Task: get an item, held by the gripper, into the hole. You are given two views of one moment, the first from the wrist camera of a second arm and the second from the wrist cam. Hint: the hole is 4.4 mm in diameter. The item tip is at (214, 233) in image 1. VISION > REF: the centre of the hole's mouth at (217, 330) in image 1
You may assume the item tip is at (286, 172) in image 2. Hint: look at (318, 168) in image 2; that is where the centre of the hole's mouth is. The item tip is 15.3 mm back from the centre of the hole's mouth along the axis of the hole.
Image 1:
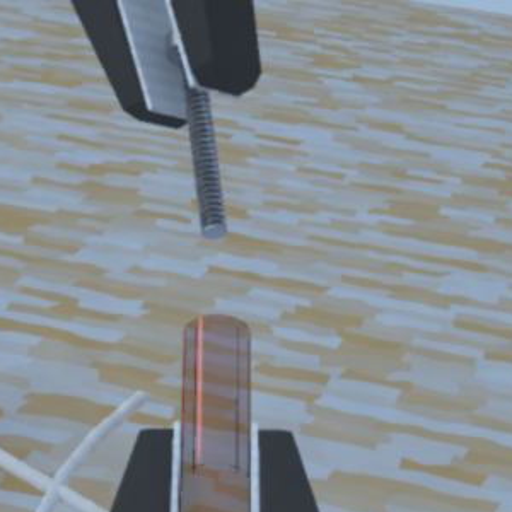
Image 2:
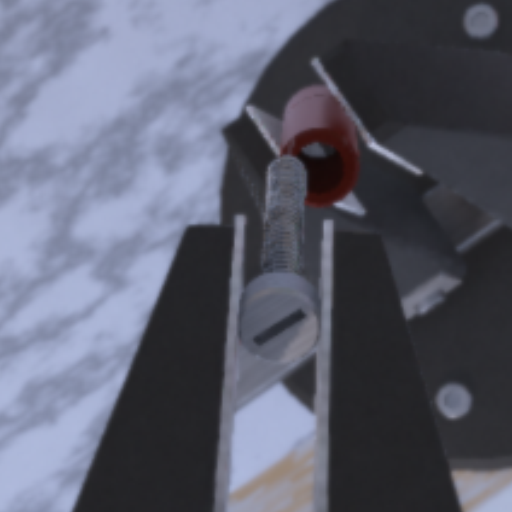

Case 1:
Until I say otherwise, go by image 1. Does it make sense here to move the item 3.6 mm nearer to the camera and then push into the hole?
Not yet. Tilt the item's rear end 7° to the right and 10° further from the camera, pivoting on its tip. Then make that move, and guide it straight in.
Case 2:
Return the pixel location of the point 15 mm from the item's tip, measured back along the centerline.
(199, 116)
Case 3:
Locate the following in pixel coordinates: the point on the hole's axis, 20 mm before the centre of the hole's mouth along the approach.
(218, 178)
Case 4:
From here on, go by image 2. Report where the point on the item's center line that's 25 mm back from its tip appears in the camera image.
(279, 321)
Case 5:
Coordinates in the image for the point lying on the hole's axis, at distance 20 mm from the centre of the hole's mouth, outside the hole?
(318, 219)
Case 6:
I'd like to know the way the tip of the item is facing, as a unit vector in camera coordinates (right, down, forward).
[0.02, -0.43, 0.90]
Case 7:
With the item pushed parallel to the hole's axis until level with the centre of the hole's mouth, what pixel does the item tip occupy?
(289, 137)
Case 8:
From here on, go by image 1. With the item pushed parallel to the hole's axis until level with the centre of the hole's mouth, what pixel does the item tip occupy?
(213, 349)
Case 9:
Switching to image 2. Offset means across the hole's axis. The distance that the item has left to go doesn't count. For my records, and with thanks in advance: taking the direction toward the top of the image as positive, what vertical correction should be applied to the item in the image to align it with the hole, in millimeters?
-2.7 mm
